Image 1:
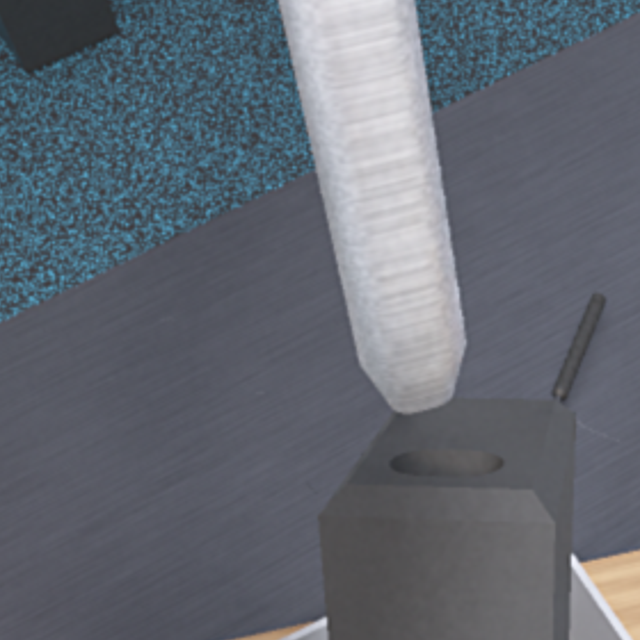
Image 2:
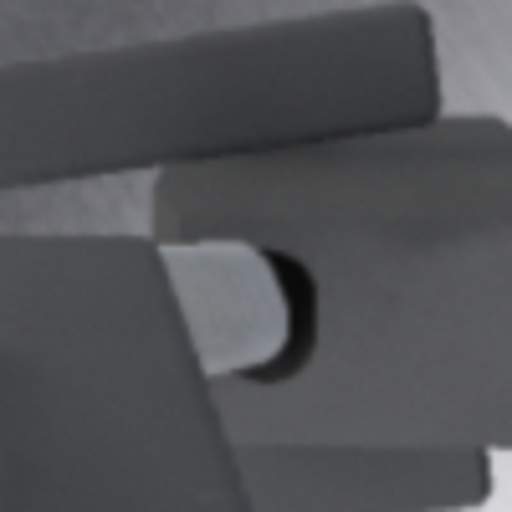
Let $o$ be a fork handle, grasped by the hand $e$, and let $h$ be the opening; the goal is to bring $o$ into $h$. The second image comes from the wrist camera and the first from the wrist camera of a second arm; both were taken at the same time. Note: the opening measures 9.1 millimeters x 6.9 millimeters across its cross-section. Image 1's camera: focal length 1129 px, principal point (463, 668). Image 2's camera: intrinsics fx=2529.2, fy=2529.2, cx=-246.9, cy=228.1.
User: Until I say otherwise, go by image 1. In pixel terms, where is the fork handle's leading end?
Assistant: (421, 398)
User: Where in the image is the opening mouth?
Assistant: (446, 462)
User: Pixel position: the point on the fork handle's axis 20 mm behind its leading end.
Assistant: (370, 124)
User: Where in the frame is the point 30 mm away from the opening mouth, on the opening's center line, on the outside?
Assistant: (435, 25)
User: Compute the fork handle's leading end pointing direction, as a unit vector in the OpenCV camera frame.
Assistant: [0.14, 0.72, 0.68]
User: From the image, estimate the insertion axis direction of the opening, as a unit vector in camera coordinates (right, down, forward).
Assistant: [0.02, 0.88, 0.47]
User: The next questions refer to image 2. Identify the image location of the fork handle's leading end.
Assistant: (254, 302)
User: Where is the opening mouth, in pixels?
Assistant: (266, 316)
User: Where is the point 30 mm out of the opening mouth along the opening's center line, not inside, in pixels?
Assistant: (265, 391)
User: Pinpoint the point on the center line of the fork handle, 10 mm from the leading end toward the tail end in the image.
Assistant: (208, 308)
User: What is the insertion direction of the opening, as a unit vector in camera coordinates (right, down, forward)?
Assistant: [0.20, -0.10, 0.97]
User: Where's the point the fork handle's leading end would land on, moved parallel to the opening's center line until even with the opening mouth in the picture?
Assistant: (255, 291)
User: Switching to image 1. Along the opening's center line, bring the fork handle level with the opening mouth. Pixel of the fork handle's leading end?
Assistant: (424, 465)
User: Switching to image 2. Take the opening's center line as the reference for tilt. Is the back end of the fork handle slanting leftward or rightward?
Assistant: It slants leftward.
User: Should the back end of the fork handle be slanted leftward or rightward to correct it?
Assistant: It should be slanted rightward.
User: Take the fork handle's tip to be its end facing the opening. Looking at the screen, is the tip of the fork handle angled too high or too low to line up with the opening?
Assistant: Too low
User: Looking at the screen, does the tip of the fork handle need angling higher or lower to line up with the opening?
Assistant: Higher
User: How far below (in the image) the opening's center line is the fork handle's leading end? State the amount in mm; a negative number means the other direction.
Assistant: -1.7
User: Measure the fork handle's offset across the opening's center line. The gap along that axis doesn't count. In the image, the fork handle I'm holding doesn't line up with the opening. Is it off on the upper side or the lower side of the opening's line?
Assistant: upper
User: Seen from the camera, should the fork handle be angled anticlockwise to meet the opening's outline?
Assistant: No
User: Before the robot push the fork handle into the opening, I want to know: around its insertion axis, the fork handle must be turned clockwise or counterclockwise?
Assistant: Clockwise
